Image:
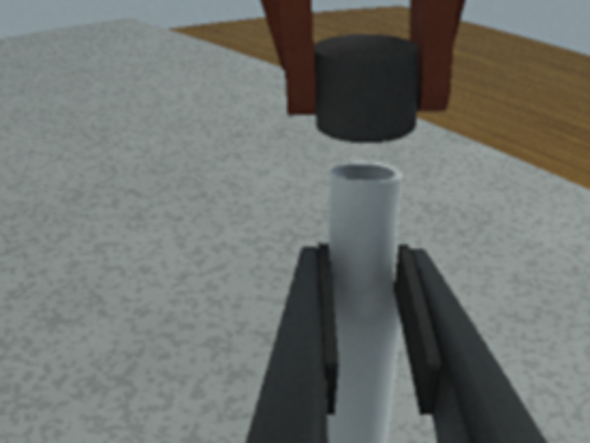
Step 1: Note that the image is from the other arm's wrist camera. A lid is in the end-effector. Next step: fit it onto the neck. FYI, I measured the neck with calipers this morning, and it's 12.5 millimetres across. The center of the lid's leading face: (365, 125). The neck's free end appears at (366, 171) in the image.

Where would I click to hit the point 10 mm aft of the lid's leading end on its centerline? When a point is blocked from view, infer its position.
(365, 69)
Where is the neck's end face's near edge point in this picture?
(365, 182)
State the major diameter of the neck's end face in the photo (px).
71 px
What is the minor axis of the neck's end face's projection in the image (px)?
21 px
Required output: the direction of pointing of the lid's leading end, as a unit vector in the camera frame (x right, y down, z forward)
[0.05, 0.85, 0.53]
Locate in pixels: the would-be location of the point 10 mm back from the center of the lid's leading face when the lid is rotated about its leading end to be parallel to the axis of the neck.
(368, 67)
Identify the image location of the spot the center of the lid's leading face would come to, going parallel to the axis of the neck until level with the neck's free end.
(363, 171)
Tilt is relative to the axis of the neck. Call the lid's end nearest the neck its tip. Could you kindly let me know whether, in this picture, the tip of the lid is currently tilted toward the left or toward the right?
The tip is tilted toward the right.
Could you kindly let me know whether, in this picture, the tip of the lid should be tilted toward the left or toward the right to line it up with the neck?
The tip should be tilted toward the left.
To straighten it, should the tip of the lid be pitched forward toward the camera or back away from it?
The tip should be pitched forward toward the camera.
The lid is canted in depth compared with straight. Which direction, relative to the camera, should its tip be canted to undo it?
Toward the camera
